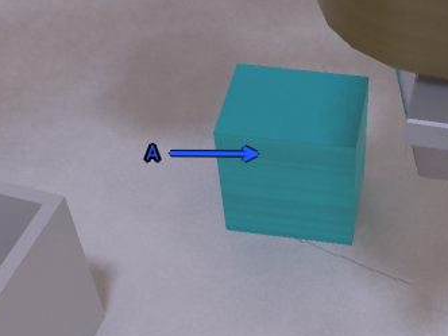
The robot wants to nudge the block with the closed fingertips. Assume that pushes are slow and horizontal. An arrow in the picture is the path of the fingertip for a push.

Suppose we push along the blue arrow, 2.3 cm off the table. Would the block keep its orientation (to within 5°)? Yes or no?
Yes
